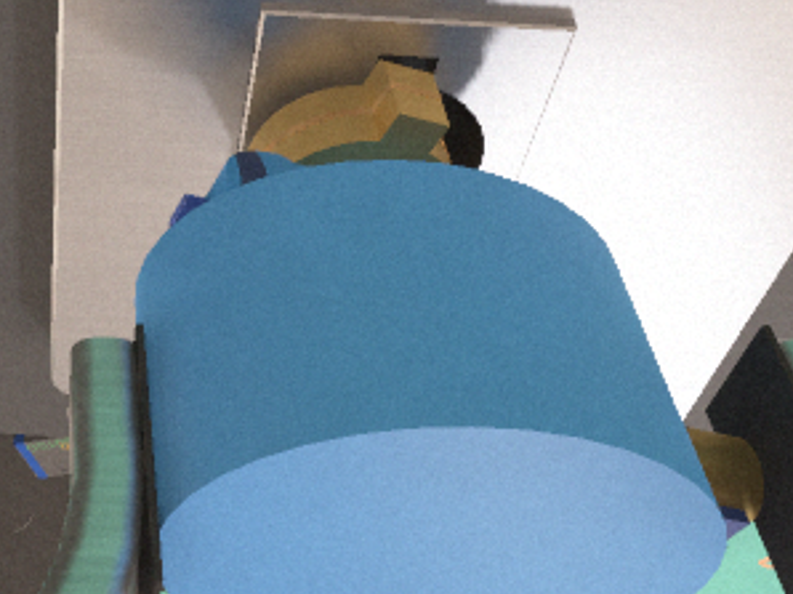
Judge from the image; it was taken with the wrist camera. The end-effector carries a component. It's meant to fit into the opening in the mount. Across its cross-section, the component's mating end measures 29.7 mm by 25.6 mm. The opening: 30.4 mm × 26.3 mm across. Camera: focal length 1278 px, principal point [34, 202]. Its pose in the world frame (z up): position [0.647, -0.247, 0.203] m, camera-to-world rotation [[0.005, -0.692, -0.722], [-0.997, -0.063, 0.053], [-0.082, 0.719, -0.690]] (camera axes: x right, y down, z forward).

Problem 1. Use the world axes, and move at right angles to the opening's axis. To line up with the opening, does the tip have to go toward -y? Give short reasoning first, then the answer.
Move to the right ≈ 5.1 mm, along [0.27, -0.96, 0.00]
Move away from the viewer ≈ 2.5 mm, along [-0.96, -0.27, 0.00]
y: 5.1 × -0.96 + 2.5 × -0.27 = -5.6 mm
Answer: Yes
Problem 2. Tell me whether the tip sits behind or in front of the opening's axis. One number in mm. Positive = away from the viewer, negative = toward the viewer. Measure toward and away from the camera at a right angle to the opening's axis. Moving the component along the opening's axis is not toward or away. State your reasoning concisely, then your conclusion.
Tip at [340, 155], opening at [380, 157]
Gap along the axis ≈ 1.2 mm
Pushed straight in, it lands at [339, 149]
Its miss has a component of 13.5 px toward the viewer
Scale that way ≈ 5.44 px/mm
Offset = 13.5 / 5.44 = 2.5 mm
Answer: -2.5
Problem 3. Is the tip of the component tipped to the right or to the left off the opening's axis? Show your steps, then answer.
Tip at [340, 155]
50 mm back along its center line: [420, 491]
If it were straight, that would be at [380, 489]
The difference has a component of 39.7 px to the right
At about 9.95 px/mm, that's 39.7 / 9.95 = 4.0 mm
Its back end leans asin(4.0 / 50) = 5° that way, so its tip points to the left
Answer: Left
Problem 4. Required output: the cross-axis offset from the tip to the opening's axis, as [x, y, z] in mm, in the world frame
[-1.0, -5.6, 0.0]
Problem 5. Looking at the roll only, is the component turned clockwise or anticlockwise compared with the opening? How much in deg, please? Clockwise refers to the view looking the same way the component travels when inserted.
Clockwise, 18 degrees
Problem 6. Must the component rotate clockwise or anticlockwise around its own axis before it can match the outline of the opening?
Anticlockwise
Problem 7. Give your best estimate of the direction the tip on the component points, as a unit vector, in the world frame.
[0.00, 0.08, -1.00]
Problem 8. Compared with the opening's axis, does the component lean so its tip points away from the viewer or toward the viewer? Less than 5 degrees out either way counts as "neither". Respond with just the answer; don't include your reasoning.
neither
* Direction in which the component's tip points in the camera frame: [0.00, -0.72, 0.69]
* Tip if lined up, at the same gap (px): [381, 163]
